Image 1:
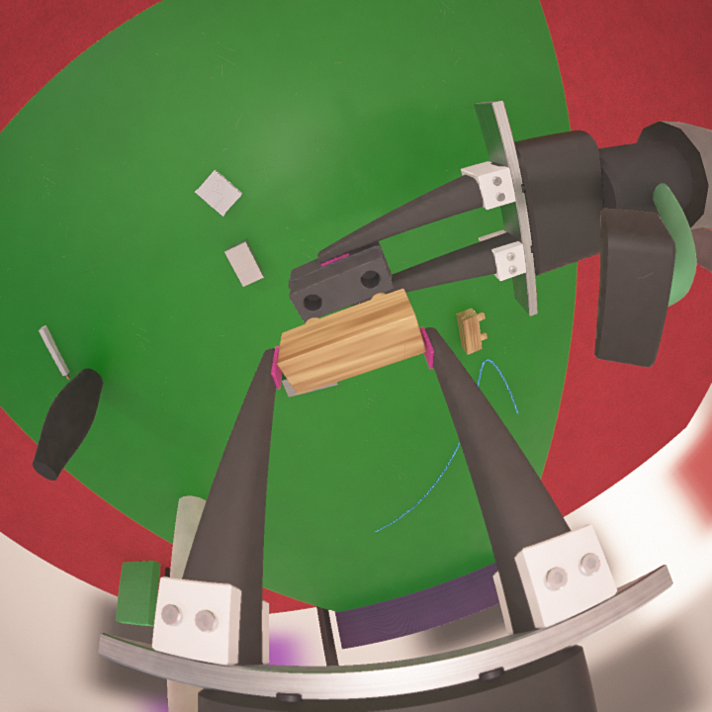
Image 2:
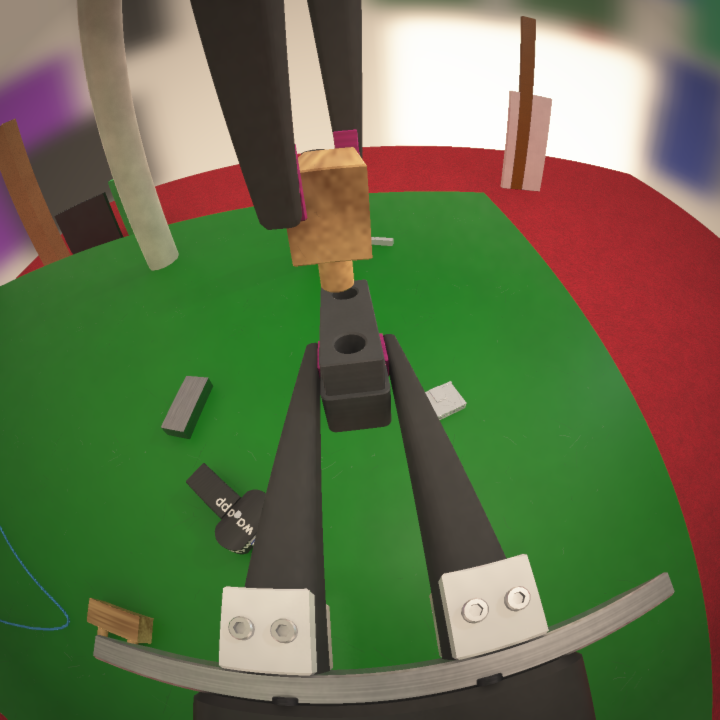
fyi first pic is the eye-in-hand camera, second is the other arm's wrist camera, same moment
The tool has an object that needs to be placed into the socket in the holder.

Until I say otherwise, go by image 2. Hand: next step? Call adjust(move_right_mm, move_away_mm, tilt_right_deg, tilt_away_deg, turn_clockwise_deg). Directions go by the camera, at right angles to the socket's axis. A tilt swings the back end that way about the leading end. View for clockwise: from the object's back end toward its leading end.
adjust(0.8, 1.4, -1, 0, -1)

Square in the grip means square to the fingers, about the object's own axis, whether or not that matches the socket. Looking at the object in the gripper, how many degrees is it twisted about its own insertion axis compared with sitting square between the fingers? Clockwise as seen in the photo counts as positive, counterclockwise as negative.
-14.7°

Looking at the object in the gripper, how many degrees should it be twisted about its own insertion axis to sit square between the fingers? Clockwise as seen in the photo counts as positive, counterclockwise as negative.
14.7°

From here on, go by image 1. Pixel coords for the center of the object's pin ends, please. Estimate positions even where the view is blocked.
x=347, y=313

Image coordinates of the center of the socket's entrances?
x=341, y=291

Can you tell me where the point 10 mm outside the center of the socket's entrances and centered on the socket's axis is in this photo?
x=342, y=302

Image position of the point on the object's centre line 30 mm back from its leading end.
x=351, y=357

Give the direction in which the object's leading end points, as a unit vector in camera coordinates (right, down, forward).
[-0.07, -0.61, 0.79]

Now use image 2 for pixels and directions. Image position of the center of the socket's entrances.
x=346, y=314

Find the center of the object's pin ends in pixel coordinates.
x=337, y=262

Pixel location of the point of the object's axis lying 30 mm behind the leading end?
x=326, y=159

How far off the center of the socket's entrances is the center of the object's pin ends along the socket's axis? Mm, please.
19.3 mm

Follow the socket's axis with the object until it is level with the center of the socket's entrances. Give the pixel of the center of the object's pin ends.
x=344, y=317

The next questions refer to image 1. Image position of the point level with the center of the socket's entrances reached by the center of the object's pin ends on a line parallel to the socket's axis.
x=344, y=291
